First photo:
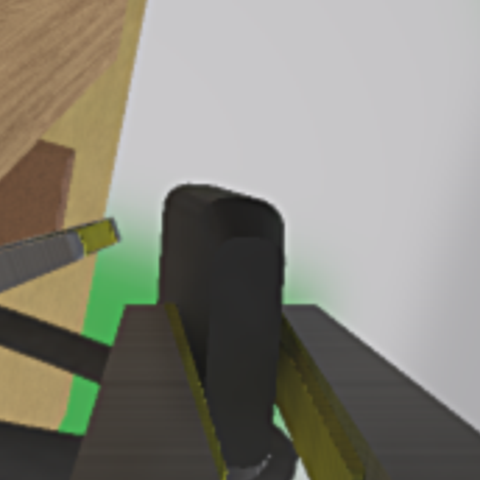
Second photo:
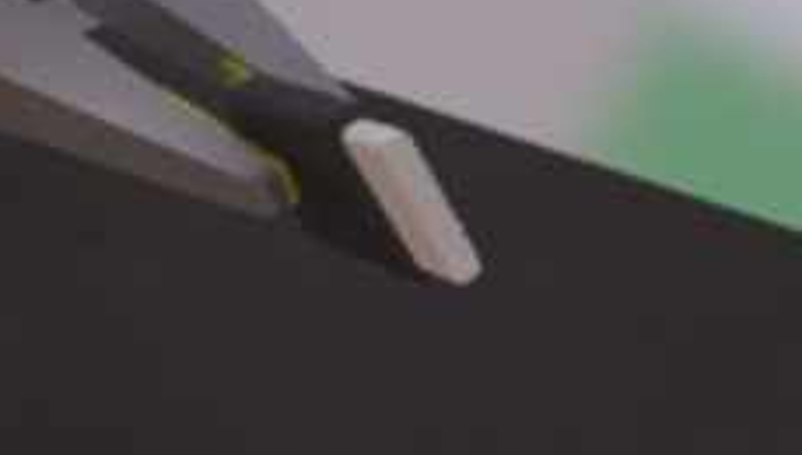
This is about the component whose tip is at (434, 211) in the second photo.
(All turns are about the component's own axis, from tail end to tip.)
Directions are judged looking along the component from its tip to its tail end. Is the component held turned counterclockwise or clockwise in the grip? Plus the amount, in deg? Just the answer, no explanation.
3.0 degrees counterclockwise
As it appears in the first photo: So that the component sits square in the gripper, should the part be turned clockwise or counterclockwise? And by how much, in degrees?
3.0 degrees counterclockwise
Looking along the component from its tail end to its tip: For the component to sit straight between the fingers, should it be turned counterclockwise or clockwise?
Counterclockwise
